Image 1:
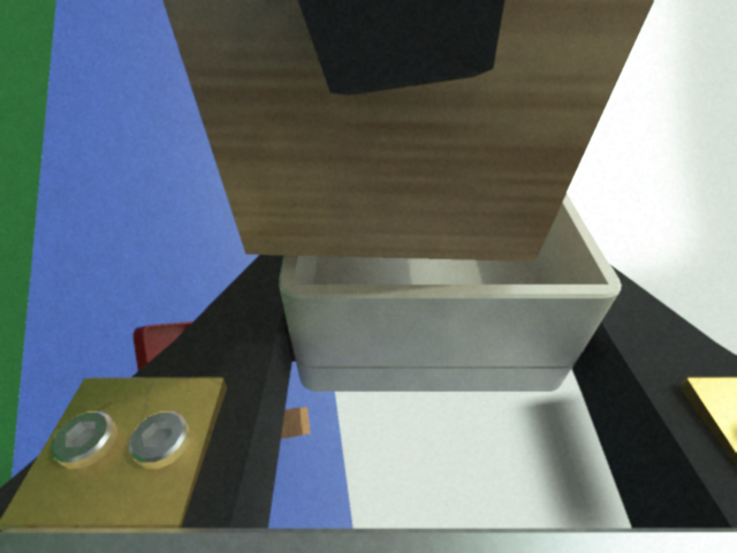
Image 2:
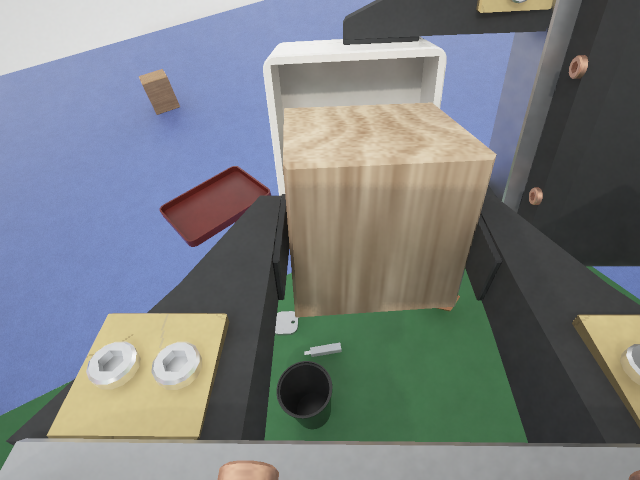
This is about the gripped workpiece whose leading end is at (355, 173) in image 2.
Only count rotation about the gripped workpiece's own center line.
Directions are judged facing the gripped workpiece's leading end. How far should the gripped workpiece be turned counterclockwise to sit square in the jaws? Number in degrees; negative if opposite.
0
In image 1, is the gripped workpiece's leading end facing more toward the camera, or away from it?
away
